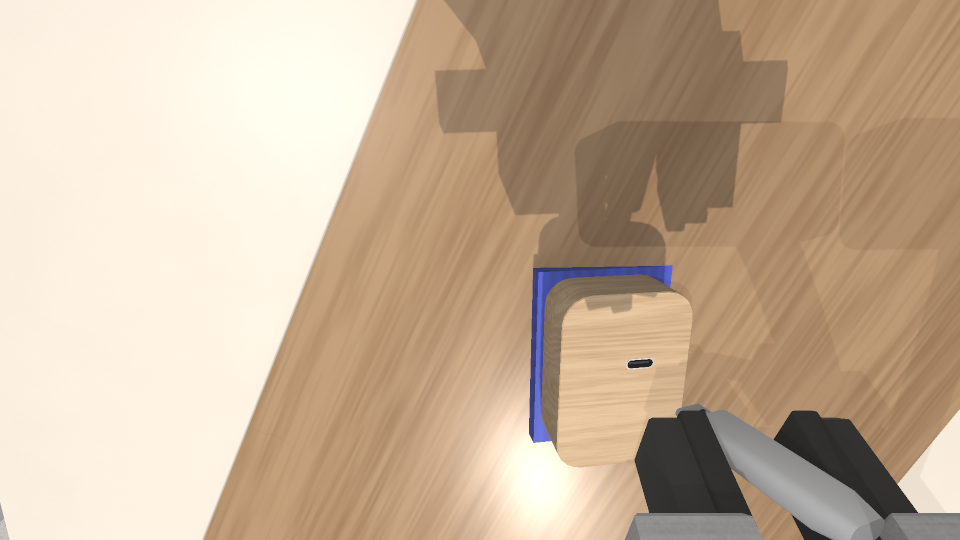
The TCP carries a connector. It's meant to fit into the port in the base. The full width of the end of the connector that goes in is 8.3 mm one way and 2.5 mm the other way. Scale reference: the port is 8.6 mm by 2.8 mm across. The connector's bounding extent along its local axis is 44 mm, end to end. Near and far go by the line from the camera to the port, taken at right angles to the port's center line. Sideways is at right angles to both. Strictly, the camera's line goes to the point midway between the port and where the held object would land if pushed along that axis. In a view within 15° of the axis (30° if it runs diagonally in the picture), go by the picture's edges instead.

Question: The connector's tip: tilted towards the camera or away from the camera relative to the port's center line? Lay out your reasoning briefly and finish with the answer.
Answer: Tip at (687, 409)
30 mm back along its center line: (795, 484)
If it were straight, that would be at (771, 491)
The difference has a component of 14.1 px away from the camera
At about 3.55 px/mm, that's 14.1 / 3.55 = 4.0 mm
Its tail end leans asin(4.0 / 30) = 8° that way, so its tip points towards the camera
Answer: towards

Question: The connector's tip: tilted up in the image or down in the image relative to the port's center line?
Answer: down

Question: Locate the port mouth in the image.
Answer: (640, 363)

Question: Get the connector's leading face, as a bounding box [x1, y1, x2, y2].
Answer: [674, 403, 699, 415]

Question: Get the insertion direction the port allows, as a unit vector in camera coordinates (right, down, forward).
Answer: [-0.15, -0.27, 0.95]

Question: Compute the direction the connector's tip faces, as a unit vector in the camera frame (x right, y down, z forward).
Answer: [-0.34, -0.24, 0.91]

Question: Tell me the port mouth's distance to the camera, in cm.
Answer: 16.0 cm

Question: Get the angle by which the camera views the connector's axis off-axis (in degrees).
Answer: 53

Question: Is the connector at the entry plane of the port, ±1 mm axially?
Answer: no

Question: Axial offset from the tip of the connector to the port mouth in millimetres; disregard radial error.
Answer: 26.4 mm

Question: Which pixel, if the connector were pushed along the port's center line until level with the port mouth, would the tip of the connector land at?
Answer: (640, 363)

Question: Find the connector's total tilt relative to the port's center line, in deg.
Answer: 12

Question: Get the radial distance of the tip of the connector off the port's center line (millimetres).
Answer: 0.1
